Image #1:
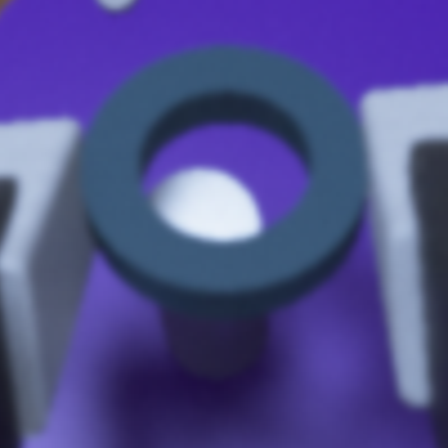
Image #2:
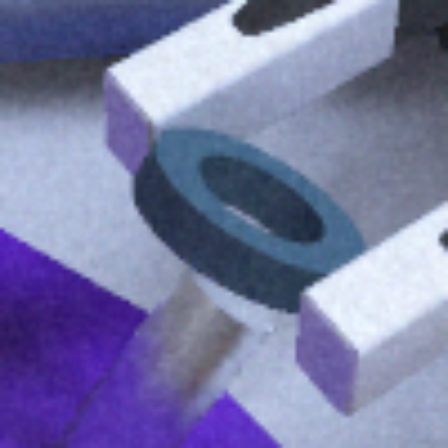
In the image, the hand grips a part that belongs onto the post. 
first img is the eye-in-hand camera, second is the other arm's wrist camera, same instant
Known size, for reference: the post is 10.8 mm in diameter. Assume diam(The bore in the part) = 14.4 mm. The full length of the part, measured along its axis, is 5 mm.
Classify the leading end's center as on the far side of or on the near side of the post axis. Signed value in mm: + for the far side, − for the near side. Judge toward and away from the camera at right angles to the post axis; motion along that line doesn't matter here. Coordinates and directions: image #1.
0.4

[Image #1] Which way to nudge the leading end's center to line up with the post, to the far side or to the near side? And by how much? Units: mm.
Near side, 0.4 mm

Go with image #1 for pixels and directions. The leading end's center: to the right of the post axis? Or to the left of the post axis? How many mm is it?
Right, 3.1 mm

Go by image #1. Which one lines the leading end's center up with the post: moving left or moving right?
Left

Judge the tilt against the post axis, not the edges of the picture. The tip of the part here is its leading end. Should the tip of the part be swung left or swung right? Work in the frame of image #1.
It should be swung right.

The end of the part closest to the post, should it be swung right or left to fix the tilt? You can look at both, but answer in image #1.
It should be swung right.

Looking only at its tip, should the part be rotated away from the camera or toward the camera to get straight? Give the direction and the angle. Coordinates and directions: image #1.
Away from the camera, 7°

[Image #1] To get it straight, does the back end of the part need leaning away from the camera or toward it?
Toward the camera

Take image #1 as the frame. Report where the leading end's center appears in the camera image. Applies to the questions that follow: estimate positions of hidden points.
(226, 194)

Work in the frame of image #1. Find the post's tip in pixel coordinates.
(196, 226)

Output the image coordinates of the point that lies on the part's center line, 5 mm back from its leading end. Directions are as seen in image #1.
(224, 162)

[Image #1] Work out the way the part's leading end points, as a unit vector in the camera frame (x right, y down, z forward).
[0.00, 0.60, 0.80]

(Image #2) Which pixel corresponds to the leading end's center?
(236, 240)

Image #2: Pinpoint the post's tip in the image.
(232, 294)

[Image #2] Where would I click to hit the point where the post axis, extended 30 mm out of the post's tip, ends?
(414, 64)

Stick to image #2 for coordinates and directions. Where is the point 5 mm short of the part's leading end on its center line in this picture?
(260, 200)

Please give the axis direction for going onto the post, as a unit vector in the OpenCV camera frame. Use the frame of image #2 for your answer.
[-0.62, 0.76, 0.20]

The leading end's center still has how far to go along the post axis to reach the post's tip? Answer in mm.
4.6 mm

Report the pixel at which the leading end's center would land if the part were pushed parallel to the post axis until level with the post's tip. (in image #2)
(209, 274)

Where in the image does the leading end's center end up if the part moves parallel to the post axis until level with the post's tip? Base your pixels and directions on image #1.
(229, 215)

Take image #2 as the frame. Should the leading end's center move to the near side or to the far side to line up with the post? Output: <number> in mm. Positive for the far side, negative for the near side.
-0.7

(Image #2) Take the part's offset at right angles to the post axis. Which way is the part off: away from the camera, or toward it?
away
